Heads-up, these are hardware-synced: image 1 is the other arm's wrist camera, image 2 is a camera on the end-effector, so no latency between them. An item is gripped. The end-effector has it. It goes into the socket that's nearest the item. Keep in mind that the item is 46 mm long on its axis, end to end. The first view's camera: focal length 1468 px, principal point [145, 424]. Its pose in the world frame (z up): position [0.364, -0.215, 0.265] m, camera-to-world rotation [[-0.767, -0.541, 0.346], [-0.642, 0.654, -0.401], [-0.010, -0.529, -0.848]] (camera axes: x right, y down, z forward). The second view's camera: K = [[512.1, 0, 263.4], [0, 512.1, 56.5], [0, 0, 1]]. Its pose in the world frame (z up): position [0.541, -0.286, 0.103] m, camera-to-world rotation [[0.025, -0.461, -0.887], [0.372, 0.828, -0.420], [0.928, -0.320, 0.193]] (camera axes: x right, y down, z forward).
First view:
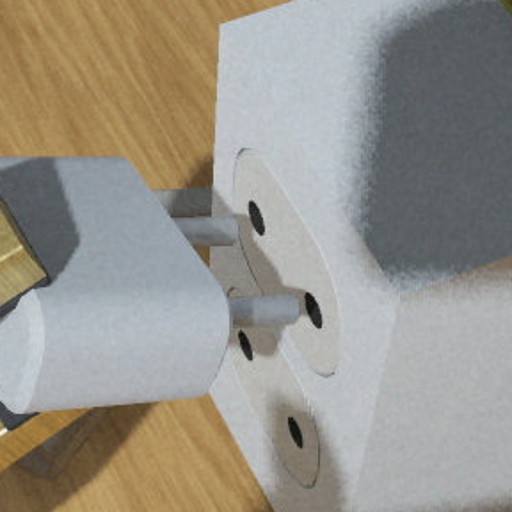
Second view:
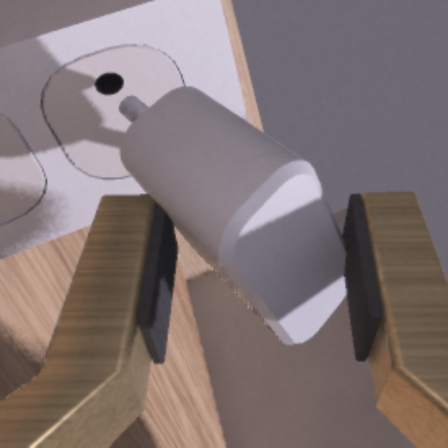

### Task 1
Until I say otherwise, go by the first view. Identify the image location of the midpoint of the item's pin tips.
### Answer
[262, 269]
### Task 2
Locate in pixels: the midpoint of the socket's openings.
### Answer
[284, 263]
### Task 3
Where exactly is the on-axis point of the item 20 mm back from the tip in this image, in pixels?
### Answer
[142, 273]
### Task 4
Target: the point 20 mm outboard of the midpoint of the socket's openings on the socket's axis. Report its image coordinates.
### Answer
[161, 307]
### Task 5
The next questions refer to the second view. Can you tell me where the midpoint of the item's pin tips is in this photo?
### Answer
[149, 133]
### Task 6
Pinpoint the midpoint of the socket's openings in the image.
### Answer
[124, 117]
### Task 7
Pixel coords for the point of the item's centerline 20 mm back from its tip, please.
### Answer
[204, 181]
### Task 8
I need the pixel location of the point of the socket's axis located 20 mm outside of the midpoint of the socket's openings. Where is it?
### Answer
[138, 185]
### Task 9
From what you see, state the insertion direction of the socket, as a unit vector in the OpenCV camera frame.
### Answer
[-0.34, -0.54, 0.77]
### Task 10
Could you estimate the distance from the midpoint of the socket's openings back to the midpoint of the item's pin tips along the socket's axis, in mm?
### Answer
5
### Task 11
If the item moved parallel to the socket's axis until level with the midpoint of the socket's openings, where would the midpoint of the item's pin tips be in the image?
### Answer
[145, 118]
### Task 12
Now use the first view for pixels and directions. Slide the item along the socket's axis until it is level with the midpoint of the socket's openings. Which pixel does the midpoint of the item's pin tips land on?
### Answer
[293, 258]
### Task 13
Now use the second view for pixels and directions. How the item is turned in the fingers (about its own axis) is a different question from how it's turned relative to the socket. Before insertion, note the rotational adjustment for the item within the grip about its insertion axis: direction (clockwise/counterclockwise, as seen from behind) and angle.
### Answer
Clockwise, 23°
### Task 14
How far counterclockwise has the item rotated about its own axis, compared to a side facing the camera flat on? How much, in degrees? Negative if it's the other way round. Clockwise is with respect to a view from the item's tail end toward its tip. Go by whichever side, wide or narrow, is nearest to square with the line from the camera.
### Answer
-9
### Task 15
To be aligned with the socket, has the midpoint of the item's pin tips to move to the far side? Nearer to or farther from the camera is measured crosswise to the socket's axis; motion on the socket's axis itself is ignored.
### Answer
no
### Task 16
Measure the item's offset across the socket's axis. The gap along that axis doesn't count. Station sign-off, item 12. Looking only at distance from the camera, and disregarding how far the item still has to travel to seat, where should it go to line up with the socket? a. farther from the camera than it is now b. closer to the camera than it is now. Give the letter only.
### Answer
b
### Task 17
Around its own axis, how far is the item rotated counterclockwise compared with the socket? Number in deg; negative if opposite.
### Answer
10
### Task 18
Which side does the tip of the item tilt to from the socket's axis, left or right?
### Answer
left
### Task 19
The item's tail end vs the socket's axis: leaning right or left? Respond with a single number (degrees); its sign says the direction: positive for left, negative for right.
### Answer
-21
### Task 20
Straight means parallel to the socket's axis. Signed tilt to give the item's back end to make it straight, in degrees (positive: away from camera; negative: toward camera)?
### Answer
+6°
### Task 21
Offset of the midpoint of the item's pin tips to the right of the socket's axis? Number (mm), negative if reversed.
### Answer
4
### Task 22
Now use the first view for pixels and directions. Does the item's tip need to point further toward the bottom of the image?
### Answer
No
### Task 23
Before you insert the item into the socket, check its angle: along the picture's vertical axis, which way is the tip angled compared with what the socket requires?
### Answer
Down
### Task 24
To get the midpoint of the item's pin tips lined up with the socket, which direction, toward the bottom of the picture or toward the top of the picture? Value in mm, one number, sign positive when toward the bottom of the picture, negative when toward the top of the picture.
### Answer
0
